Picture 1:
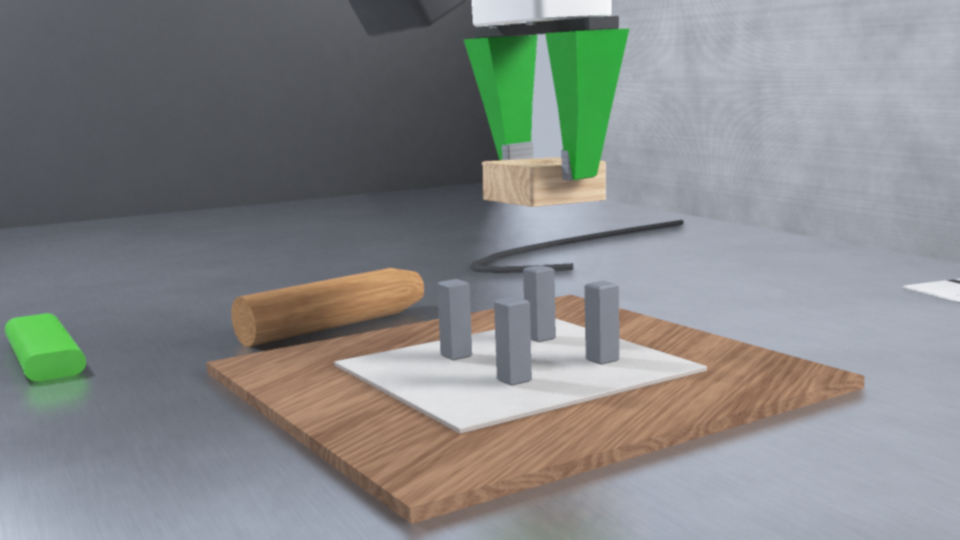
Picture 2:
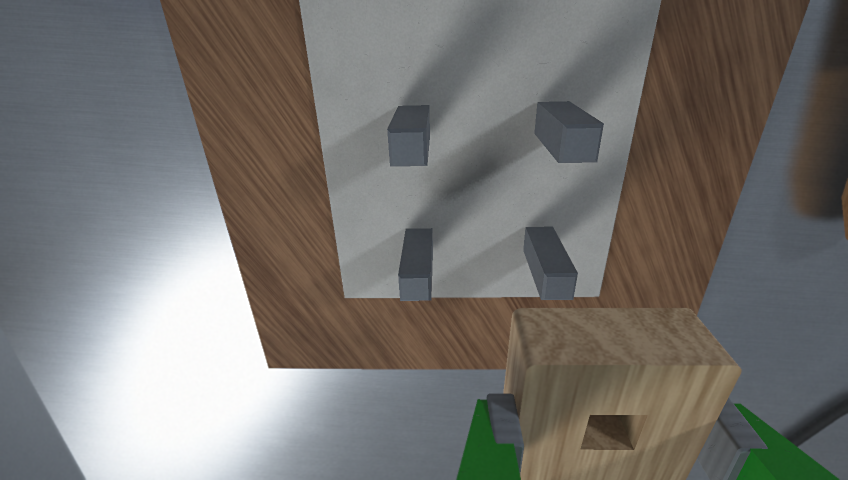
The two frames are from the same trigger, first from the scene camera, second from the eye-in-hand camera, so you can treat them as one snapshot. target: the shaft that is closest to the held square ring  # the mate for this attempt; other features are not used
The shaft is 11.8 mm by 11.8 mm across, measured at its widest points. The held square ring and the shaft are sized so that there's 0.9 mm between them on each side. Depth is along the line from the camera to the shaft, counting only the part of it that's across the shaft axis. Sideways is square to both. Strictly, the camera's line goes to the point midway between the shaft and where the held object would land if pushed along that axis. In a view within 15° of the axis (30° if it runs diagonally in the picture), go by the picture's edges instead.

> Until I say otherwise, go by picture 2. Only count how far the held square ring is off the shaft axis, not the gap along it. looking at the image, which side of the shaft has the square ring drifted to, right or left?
left

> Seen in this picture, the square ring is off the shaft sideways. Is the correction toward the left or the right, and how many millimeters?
Toward the right, 2.3 mm

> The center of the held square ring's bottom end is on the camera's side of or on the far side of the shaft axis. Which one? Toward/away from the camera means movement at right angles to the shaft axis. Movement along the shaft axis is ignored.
far side

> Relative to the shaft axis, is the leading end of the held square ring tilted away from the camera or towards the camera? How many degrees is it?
towards, 1.5°
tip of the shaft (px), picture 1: (538, 267)
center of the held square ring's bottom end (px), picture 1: (543, 199)
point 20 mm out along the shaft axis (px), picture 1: (537, 230)
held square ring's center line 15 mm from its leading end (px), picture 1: (543, 170)
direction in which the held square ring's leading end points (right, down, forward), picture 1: [0.02, 0.98, 0.18]
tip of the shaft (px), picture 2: (559, 288)
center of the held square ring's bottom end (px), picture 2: (587, 371)
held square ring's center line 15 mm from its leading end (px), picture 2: (605, 416)
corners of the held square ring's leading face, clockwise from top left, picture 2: (512, 307), (695, 307), (649, 424), (499, 422)
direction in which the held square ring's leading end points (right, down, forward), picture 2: [0.02, -0.50, 0.87]
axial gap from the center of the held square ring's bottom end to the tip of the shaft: 35.6 mm
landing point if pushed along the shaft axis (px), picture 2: (556, 296)
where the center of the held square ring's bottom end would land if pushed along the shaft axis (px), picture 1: (545, 267)
